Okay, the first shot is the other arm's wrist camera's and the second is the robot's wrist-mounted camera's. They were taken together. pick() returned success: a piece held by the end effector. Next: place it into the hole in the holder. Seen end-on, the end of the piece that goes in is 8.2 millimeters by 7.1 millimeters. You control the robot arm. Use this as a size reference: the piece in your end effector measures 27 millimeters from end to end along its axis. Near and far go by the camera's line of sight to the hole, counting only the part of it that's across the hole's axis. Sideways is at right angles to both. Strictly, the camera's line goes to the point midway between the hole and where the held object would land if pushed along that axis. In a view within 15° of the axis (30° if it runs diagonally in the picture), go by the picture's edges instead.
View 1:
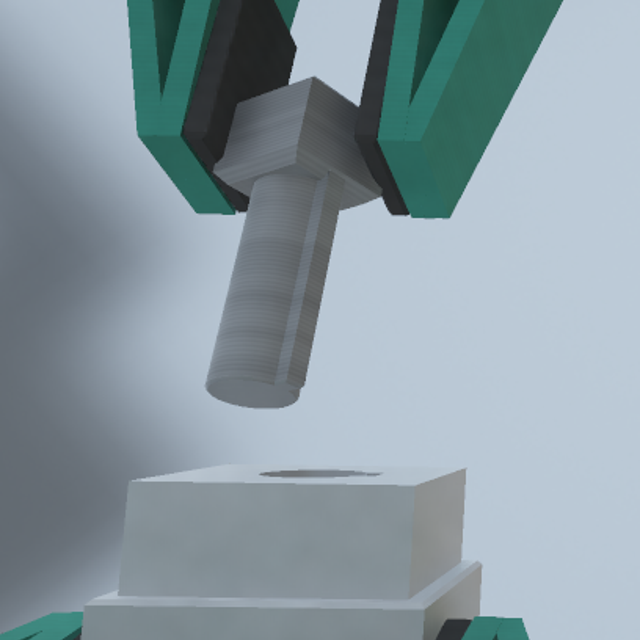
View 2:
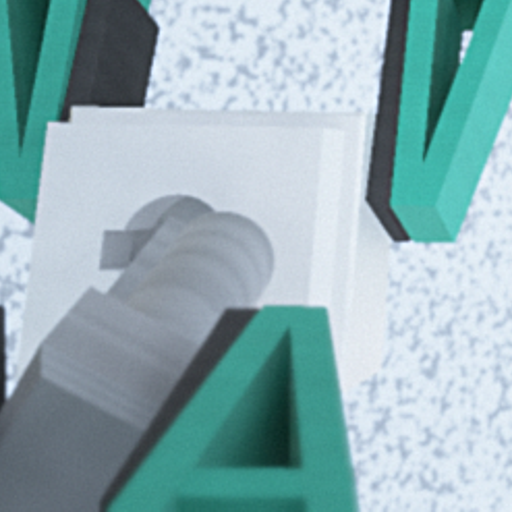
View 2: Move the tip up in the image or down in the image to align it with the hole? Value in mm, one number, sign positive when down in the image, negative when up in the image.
-1.0
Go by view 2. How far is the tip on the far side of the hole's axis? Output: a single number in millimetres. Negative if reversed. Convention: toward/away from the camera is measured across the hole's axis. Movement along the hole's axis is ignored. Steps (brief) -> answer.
View 2: tip at [224, 258], hole at [172, 251]
View 1: tip at [251, 394], hole at [313, 473]
Let g be the gap along the axis, d the offset away from view 2's camera, and s the offset downward in view 2
s ≈ 1.0 mm
In view 2 it looks -3.3 mm out along the axis: 0.29 g + 0.96 d - 0.01 s = -3.3
In view 1 it looks 6.1 mm out along the axis: 1.0 g - 0.01 d + 0.07 s = 6.1
Solving: g = 6.0 mm, d = -5.2 mm
=> -5.2
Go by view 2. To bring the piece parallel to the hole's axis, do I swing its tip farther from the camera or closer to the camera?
Farther
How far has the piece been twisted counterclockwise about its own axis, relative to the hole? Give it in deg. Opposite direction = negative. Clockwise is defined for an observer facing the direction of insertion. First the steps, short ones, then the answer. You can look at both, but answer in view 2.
Across its tip, its midline runs from [171, 230] to [276, 287]
Matched to the hole, that would run from [164, 257] to [283, 259]
So it's rolled about 29° clockwise
=> -29
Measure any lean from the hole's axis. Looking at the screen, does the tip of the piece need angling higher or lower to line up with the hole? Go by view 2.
Lower
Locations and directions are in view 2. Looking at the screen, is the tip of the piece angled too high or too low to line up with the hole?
Too high
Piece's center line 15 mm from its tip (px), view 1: [288, 228]
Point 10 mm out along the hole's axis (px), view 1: [323, 345]
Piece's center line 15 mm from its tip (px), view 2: [150, 362]
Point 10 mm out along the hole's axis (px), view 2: [126, 257]
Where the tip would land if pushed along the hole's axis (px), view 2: [247, 254]
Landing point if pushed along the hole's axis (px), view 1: [245, 472]
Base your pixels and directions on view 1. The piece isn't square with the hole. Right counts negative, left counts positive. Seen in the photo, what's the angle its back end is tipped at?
-7°
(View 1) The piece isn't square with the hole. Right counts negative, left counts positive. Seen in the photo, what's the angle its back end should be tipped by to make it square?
7°
